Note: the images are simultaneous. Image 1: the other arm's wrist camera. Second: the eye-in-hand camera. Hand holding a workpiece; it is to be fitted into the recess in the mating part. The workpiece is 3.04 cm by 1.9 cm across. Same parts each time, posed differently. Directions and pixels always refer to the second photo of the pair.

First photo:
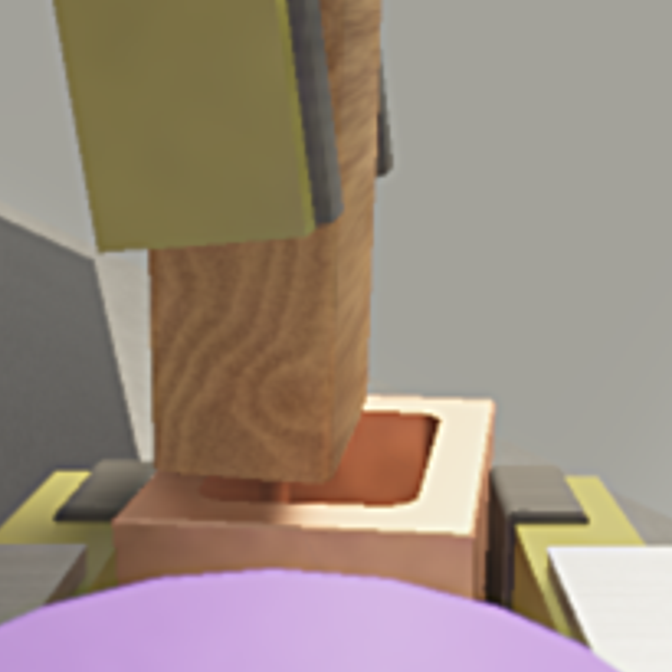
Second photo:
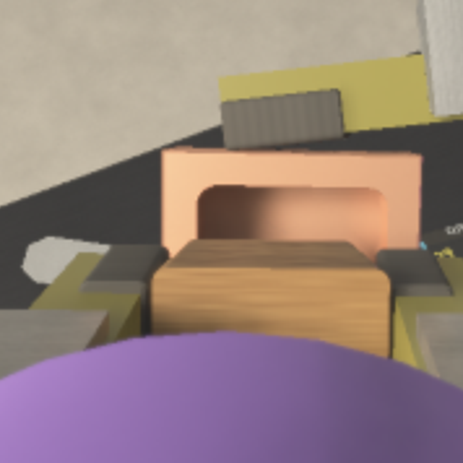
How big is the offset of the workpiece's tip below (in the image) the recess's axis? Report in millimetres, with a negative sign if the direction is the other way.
7.7

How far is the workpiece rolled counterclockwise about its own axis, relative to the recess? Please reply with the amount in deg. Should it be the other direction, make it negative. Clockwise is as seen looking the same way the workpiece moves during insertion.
0

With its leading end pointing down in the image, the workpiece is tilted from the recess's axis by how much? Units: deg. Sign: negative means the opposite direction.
2

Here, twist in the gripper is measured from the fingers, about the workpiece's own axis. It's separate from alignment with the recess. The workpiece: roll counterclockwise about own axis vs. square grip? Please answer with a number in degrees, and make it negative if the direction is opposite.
0

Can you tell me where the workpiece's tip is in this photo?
(269, 293)

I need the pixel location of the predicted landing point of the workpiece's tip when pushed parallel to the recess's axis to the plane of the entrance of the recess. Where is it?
(270, 292)

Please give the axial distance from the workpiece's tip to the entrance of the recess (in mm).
1.0

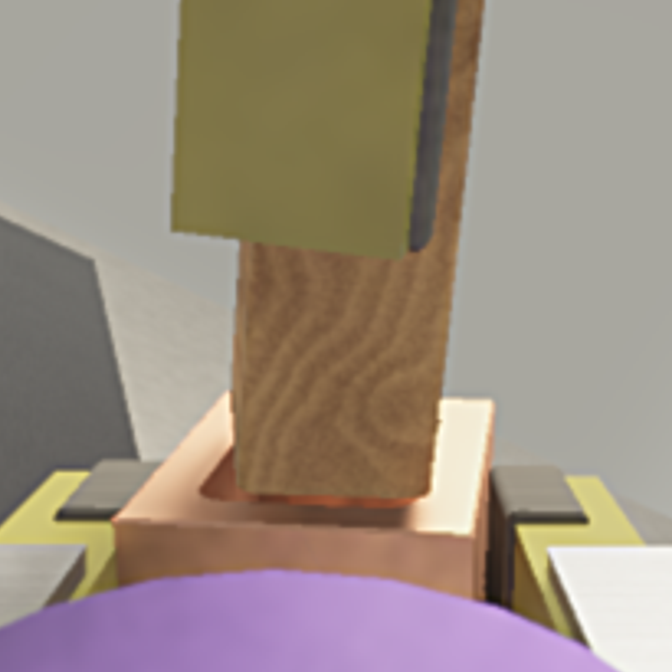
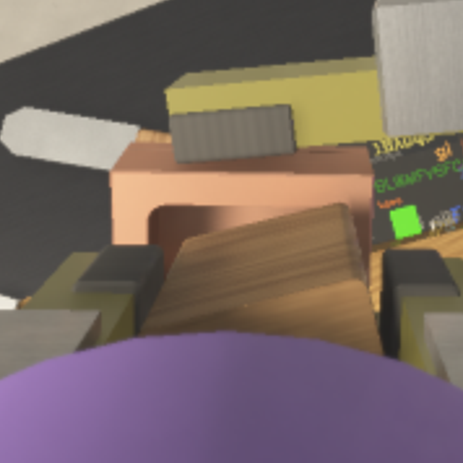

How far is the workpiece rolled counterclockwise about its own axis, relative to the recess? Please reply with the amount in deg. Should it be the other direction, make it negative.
15

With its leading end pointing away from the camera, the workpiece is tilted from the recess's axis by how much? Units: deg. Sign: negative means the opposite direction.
5

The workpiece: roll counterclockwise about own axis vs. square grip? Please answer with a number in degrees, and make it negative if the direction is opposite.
15

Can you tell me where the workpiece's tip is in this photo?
(277, 270)

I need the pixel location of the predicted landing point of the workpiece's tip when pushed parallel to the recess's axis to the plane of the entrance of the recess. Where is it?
(277, 265)

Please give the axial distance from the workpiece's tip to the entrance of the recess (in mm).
2.7

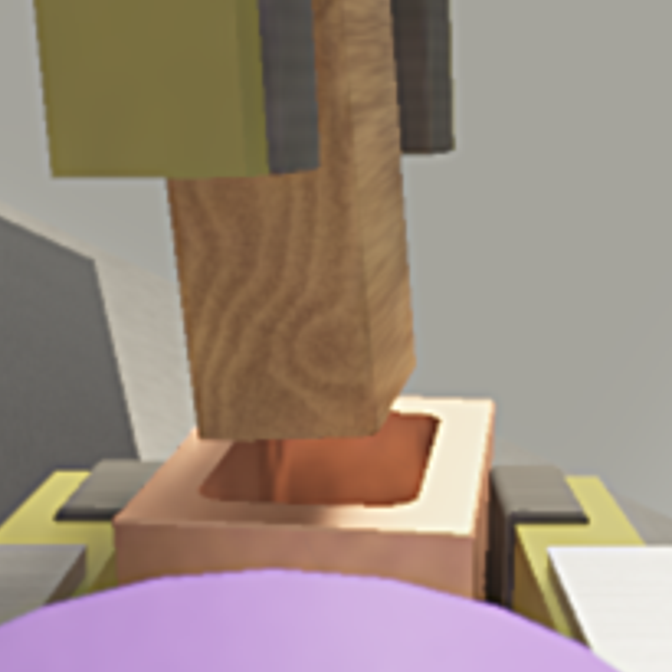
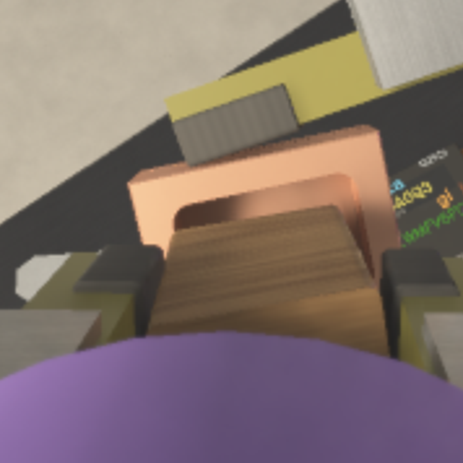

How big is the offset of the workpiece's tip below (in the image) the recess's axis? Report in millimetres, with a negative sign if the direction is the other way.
2.5

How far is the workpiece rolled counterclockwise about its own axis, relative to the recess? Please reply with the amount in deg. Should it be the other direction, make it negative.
-2

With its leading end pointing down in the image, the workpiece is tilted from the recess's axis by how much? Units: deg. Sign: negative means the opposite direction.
-5

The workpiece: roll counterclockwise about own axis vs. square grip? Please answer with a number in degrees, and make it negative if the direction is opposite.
10

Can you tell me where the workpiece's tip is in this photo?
(263, 268)

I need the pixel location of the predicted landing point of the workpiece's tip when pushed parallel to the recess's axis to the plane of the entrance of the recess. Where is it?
(263, 263)

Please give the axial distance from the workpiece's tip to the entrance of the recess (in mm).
5.4

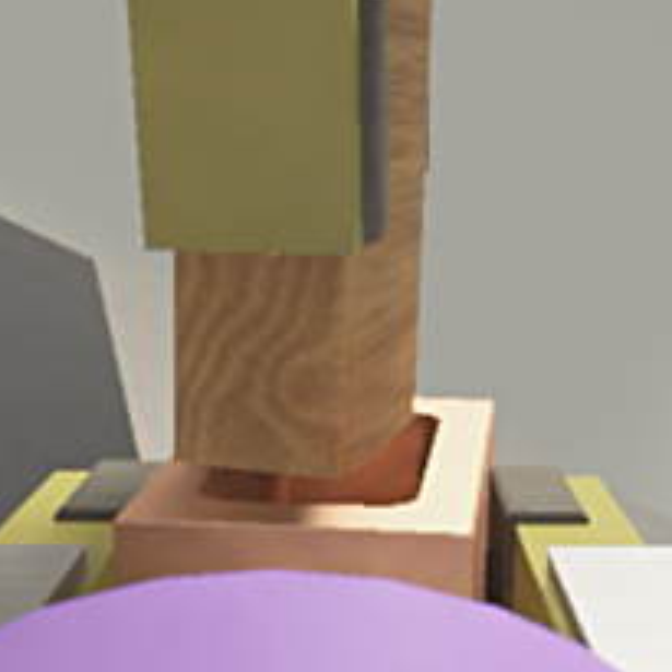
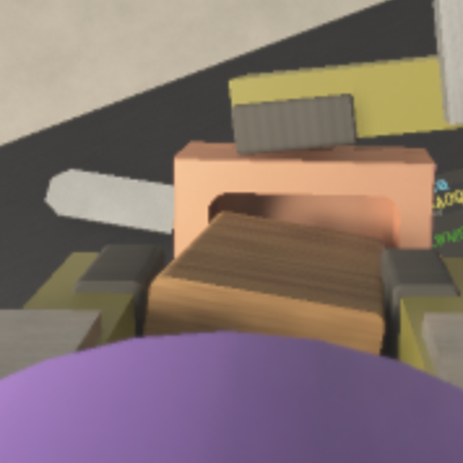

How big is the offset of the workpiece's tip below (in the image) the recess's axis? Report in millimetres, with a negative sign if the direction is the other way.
3.3

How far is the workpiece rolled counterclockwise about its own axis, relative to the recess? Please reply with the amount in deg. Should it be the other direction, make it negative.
-8

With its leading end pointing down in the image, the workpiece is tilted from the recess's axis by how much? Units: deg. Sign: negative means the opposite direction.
2

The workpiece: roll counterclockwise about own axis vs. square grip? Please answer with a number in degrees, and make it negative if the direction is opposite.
-8

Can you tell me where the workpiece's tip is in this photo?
(293, 276)

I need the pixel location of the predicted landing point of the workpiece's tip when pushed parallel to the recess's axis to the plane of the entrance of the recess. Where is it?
(293, 274)

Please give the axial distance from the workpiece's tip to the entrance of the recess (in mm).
1.1
